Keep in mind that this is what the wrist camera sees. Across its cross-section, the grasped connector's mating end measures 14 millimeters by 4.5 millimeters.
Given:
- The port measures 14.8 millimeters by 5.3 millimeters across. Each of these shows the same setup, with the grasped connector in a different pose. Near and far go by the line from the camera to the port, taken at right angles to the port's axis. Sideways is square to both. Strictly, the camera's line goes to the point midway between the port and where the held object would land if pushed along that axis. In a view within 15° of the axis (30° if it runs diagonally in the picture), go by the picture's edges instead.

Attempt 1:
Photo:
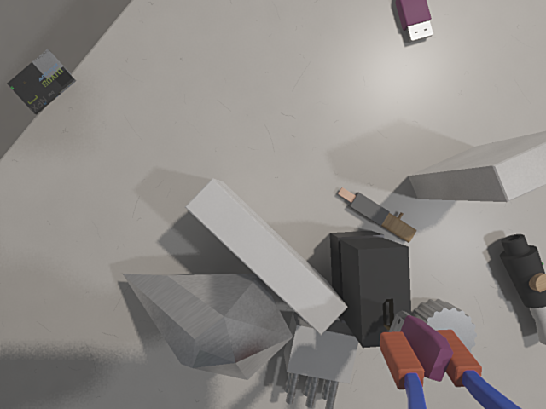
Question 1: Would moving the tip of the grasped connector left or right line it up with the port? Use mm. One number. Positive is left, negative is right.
0
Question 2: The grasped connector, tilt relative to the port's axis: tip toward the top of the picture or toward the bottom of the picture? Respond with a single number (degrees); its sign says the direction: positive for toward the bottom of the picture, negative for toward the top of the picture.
-6
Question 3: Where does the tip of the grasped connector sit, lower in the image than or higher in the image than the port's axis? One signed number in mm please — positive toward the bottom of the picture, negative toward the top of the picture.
2
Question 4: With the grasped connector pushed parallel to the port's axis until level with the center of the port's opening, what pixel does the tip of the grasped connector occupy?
(389,318)

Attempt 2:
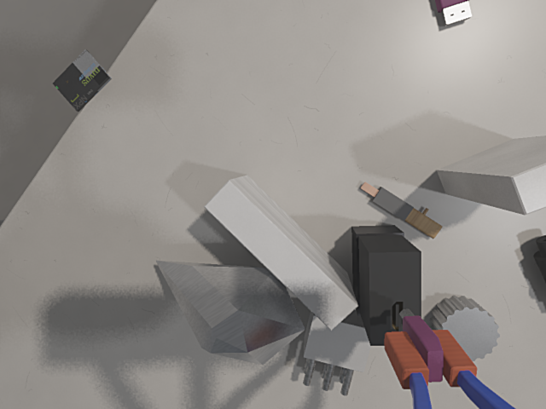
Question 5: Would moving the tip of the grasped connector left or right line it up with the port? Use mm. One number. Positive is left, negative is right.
1
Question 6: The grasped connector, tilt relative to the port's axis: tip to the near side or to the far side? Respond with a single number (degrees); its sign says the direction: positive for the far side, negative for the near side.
-4
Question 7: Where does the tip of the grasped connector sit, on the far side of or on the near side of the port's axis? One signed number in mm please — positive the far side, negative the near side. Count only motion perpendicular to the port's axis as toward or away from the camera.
-2
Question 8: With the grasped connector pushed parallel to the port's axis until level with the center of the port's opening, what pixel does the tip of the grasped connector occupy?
(397,312)

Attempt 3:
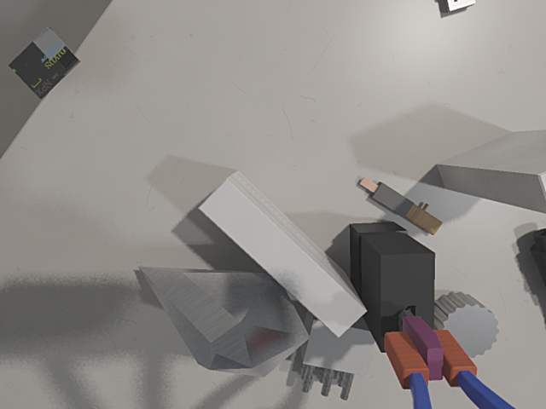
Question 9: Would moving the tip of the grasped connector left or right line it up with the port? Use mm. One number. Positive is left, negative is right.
-3
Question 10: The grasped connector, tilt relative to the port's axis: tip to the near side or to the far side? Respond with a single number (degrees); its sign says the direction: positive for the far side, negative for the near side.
2
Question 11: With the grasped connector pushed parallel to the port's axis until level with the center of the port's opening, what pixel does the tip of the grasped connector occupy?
(401,322)
